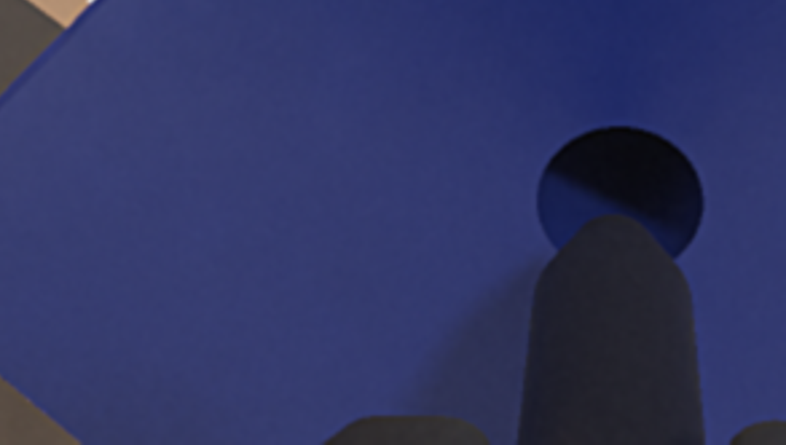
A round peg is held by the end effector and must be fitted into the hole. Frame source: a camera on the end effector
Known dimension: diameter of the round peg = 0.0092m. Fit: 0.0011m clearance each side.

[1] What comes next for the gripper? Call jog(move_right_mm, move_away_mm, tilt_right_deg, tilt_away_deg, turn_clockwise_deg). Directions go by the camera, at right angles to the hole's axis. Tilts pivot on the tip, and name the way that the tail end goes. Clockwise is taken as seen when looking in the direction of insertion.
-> jog(0.4, 1.4, 0, 0, 0)

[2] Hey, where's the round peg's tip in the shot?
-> (612, 251)

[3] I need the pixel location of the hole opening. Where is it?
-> (619, 202)

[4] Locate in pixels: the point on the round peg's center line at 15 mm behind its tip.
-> (611, 423)

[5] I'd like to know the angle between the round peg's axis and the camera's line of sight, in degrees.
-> 33°

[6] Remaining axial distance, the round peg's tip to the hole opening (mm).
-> 8 mm

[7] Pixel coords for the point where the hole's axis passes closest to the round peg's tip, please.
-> (620, 272)

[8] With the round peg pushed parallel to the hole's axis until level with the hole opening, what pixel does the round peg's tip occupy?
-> (613, 184)
